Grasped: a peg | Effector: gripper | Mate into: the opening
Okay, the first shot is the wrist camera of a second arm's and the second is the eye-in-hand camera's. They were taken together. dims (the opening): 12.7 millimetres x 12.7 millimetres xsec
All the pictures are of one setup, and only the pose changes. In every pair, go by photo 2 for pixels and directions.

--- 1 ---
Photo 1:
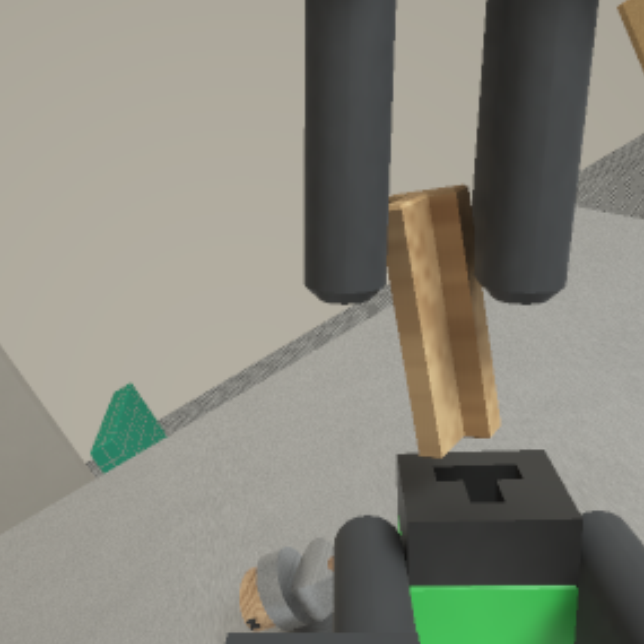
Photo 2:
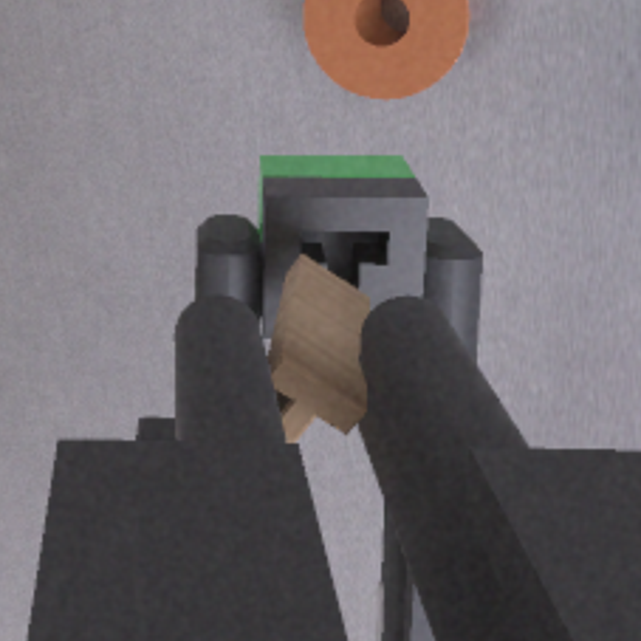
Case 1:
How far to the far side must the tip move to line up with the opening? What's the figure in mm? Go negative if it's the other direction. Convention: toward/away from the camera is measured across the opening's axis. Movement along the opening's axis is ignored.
-0.8
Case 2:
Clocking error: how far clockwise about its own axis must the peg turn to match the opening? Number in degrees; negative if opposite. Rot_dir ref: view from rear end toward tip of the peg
-32
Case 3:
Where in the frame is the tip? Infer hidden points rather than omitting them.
(313, 303)
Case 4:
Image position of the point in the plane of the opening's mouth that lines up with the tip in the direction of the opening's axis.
(308, 283)

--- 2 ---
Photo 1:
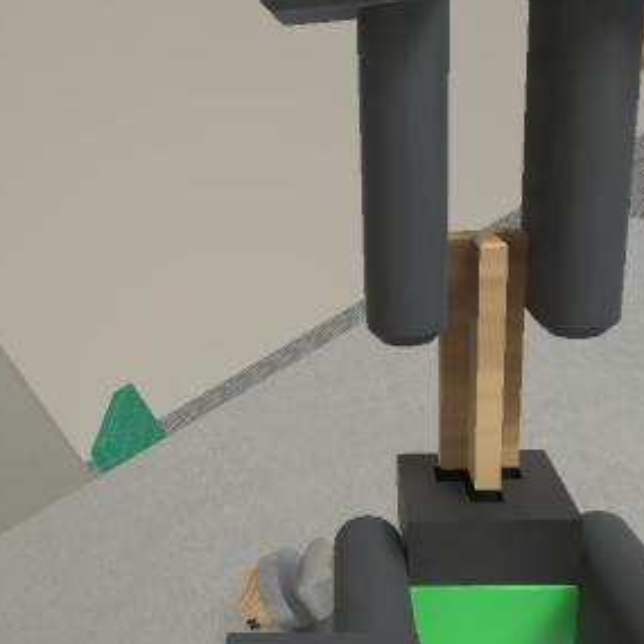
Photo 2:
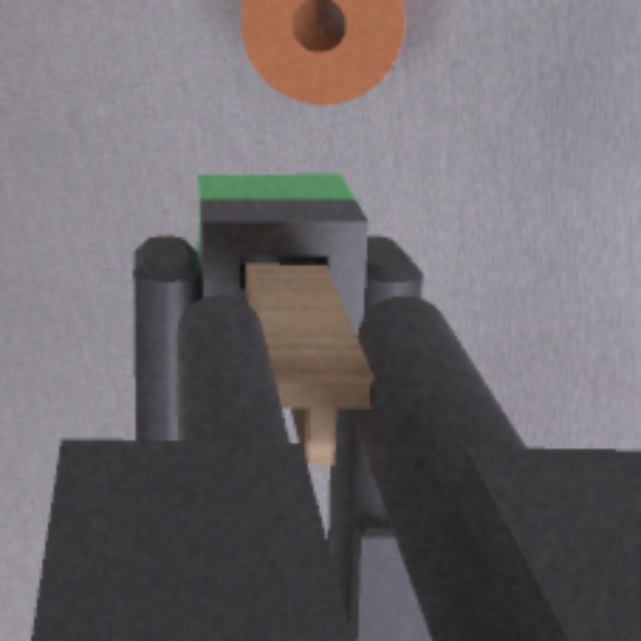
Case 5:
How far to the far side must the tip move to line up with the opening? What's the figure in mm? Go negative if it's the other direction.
0.0
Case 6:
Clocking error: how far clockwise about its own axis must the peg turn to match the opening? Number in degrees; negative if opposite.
0
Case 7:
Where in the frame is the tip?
(284, 299)
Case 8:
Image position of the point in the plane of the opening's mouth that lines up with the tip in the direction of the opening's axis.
(283, 295)

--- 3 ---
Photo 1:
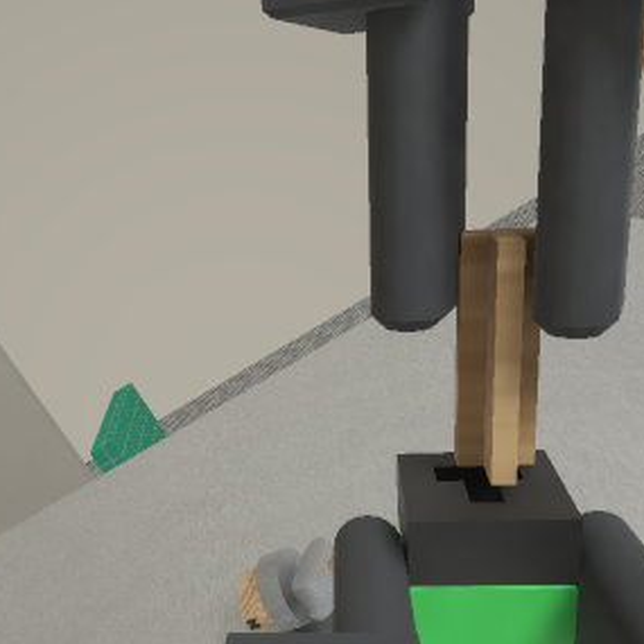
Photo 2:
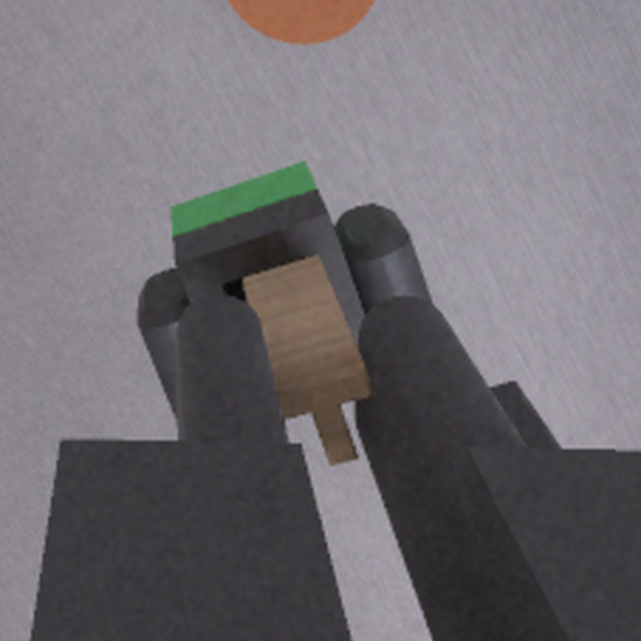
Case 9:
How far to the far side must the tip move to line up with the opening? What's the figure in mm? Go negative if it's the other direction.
1.3
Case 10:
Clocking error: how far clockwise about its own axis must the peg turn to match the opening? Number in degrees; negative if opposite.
-1
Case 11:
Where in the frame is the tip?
(291, 299)
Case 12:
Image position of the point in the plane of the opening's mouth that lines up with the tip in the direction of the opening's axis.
(290, 295)
